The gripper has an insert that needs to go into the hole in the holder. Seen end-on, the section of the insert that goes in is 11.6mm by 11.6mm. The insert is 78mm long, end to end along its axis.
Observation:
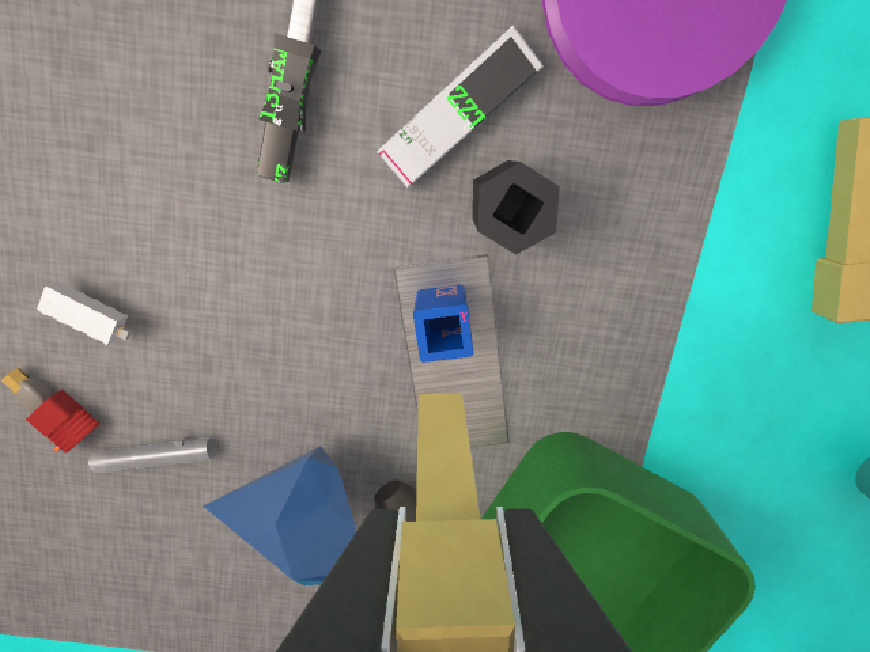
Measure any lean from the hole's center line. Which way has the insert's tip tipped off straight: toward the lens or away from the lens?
Toward the lens, by 2°.

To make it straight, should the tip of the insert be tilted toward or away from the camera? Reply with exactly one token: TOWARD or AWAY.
AWAY

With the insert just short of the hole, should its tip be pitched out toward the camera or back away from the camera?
Back away from the camera

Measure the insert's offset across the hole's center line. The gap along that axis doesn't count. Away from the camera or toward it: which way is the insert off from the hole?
away

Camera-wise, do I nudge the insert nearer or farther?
nearer

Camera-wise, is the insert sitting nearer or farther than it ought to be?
farther

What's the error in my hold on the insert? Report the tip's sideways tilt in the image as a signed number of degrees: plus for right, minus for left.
-2°

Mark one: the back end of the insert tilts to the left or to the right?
right

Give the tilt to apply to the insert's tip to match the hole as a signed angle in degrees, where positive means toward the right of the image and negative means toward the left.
+2°

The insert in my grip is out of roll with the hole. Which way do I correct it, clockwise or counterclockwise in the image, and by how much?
Counterclockwise, by 7°.

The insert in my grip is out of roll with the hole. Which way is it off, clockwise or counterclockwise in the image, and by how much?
Clockwise, by 7°.

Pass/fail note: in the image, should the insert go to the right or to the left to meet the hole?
To the right

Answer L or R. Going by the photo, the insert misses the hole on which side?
L
